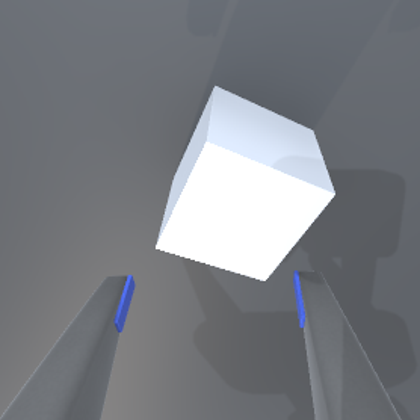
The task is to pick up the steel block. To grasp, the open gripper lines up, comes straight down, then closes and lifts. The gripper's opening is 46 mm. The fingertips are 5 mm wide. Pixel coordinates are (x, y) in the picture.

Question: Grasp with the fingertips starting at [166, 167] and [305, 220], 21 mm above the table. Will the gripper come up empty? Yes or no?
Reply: No
